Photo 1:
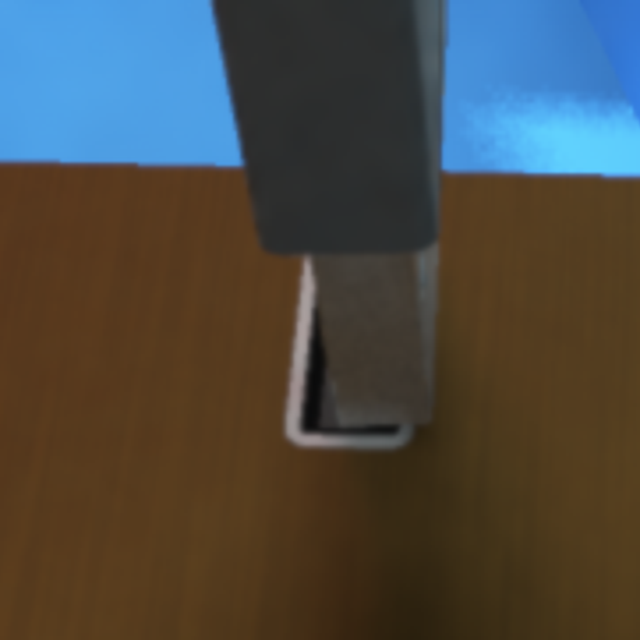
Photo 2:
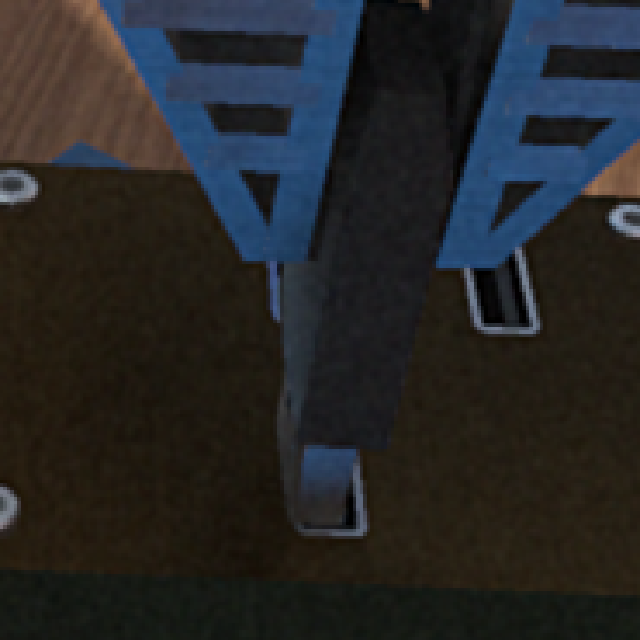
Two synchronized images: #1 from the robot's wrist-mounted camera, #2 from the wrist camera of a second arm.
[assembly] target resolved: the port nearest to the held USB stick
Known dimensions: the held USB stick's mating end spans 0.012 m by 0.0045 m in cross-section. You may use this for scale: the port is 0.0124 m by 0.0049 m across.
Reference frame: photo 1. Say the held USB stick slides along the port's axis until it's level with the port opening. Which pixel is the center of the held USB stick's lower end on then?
[389, 340]

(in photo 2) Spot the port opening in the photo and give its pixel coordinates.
[324, 475]

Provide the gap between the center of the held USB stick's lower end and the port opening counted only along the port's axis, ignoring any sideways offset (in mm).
0 mm

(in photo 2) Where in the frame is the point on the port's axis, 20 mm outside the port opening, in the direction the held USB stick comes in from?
[356, 297]

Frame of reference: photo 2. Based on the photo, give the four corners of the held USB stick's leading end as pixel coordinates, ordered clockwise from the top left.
[275, 421], [326, 424], [341, 527], [287, 525]

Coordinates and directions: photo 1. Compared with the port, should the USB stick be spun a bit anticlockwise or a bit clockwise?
clockwise

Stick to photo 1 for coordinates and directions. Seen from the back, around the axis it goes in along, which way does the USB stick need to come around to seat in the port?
Clockwise

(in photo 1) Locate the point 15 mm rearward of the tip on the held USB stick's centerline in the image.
[349, 45]

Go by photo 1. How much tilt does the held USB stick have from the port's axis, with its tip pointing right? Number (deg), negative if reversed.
2

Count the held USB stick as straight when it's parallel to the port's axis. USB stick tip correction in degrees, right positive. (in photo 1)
-2

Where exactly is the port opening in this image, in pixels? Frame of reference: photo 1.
[358, 341]

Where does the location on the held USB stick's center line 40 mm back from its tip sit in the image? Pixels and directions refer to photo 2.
[390, 91]

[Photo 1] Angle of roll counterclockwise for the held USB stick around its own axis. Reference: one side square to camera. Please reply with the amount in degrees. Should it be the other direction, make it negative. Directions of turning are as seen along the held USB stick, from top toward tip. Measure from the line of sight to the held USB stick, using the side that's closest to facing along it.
-8

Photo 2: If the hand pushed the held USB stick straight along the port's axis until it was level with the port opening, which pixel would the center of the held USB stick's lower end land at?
[307, 475]

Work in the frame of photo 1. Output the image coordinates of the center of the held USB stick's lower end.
[389, 336]

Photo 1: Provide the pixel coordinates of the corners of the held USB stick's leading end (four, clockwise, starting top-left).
[348, 249], [438, 247], [432, 427], [337, 429]

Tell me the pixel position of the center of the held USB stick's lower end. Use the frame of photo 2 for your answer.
[307, 473]
